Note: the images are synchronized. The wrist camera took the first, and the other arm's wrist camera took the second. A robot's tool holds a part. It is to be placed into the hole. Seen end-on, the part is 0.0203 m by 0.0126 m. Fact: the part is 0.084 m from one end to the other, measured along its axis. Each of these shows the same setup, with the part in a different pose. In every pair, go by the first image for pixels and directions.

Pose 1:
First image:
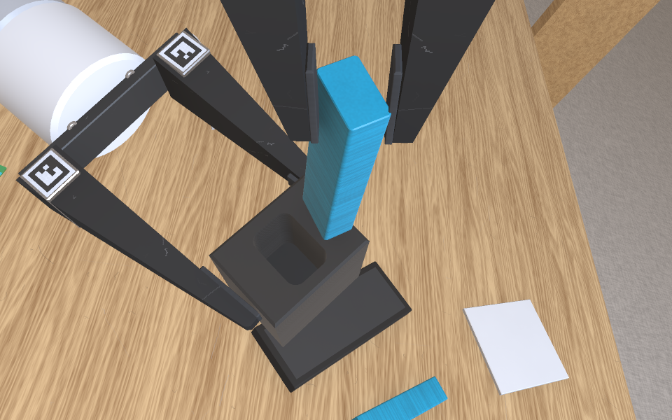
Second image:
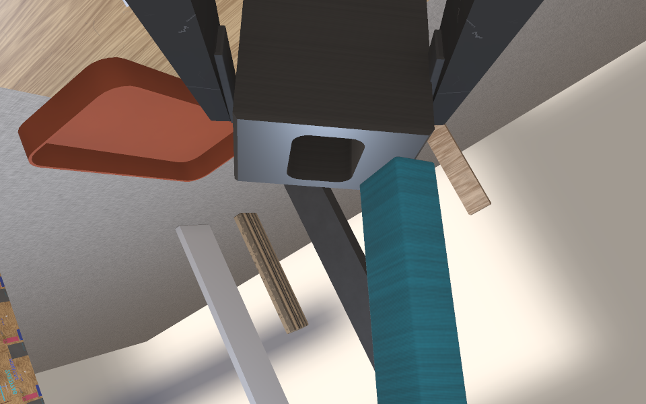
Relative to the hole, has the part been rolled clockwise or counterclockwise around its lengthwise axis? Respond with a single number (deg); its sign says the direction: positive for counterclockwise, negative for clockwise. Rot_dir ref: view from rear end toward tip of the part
-17
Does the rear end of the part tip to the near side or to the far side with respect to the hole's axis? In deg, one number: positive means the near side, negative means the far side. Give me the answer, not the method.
-2
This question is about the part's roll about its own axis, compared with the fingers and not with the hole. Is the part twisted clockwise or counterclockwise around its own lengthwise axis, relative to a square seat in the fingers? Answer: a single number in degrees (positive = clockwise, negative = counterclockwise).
-28

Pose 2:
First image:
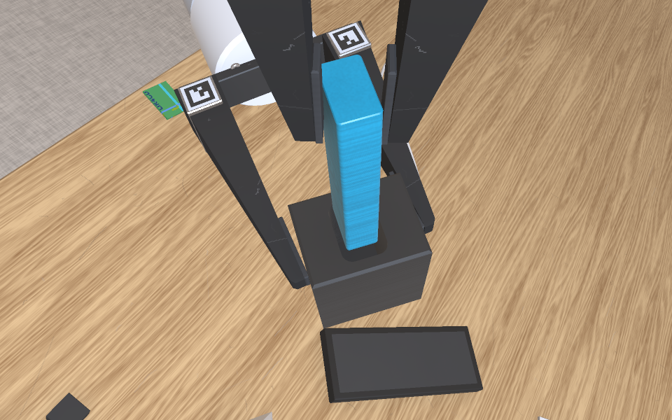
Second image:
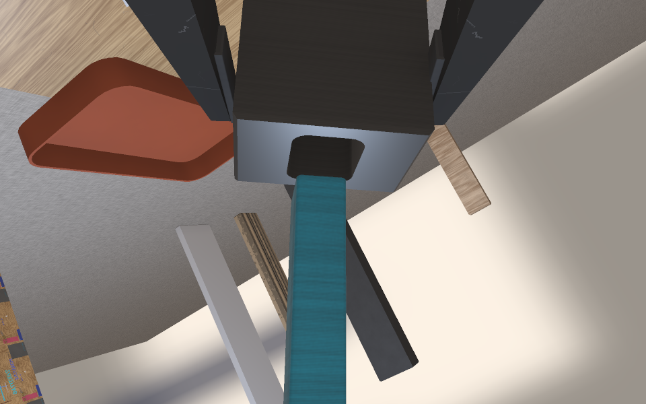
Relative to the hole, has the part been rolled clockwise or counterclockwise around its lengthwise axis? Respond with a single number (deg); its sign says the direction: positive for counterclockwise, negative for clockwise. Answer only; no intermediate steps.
0
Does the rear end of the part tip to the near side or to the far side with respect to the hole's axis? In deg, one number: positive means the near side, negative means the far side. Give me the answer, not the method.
0
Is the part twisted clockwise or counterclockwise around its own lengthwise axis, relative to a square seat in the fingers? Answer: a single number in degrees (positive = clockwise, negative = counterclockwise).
-18

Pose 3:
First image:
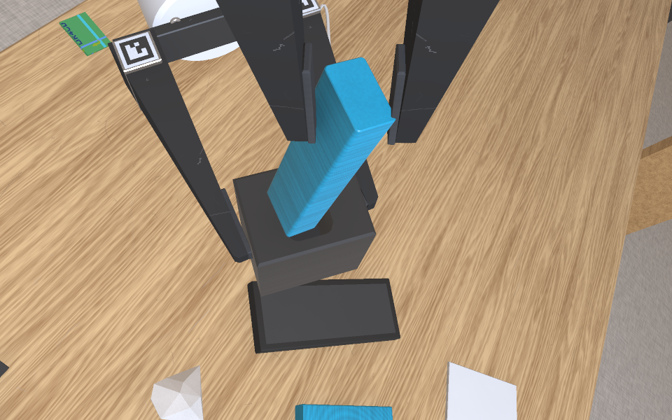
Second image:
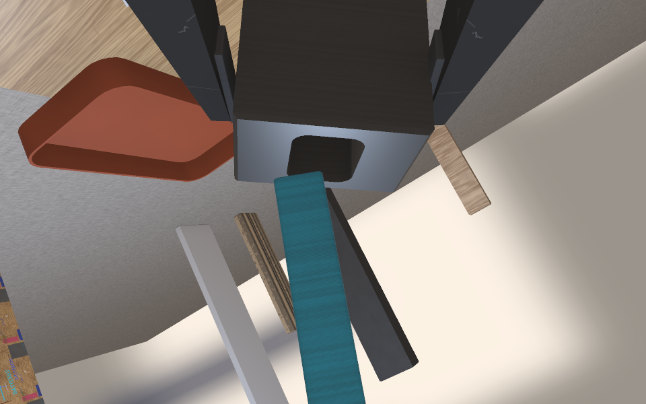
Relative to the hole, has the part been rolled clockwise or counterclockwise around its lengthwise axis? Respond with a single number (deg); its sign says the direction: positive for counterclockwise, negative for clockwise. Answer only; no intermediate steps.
8
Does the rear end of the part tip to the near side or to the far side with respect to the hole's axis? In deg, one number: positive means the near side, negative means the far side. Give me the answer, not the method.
-4
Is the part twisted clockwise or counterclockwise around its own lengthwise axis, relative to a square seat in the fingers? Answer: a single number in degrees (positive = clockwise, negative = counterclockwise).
-27

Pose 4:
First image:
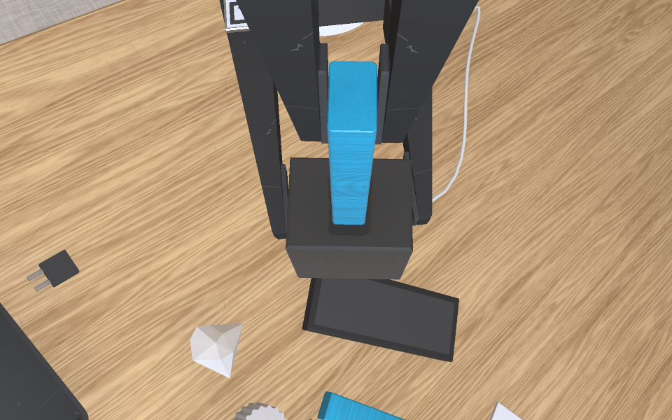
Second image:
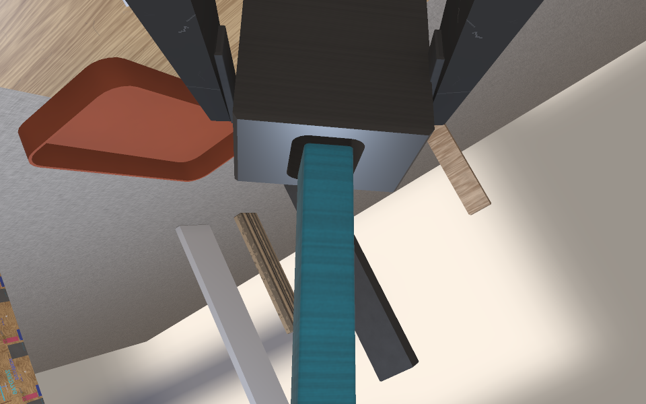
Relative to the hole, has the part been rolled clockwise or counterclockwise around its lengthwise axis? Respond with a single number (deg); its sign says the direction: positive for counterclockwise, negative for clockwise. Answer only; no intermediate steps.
0
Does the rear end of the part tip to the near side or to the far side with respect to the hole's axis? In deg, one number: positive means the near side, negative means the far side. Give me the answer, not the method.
0
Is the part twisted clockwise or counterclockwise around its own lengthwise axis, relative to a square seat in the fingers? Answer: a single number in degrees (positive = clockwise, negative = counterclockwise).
0

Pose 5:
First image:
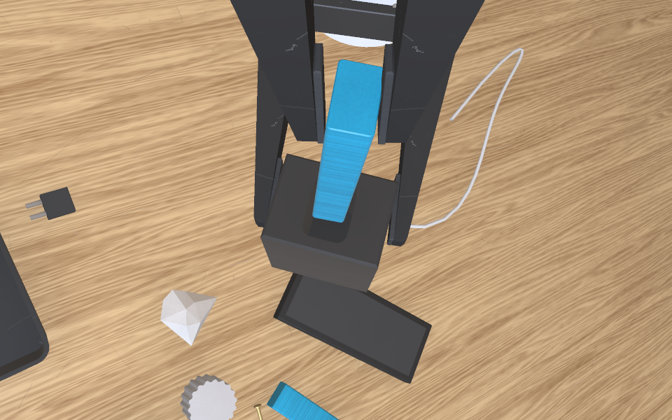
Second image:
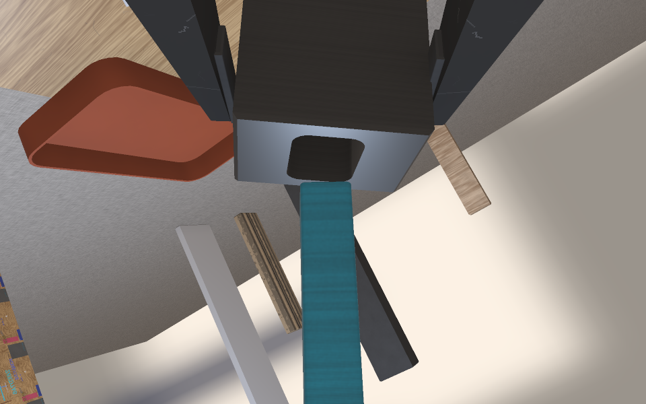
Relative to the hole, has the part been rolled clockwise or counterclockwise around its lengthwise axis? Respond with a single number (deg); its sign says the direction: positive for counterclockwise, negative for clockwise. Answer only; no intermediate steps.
5
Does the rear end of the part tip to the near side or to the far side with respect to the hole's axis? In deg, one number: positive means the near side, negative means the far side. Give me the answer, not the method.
1
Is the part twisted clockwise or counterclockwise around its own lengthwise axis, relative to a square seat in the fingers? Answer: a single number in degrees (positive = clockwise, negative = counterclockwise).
9
